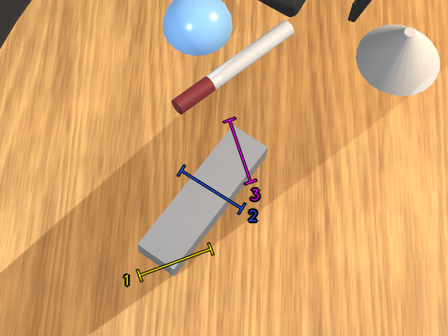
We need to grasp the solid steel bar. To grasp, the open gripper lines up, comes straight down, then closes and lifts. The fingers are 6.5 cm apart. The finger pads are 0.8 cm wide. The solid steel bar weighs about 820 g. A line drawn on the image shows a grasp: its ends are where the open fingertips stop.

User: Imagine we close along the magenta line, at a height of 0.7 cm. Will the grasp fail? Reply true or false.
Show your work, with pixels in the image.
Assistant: Open fingertips: (229, 120) and (250, 182)
Way in: clear.
The fingers overlap it by 1.3 cm from their tips.
They meet a corner or a slope.
That's too steep for friction to hold.
Answer: true
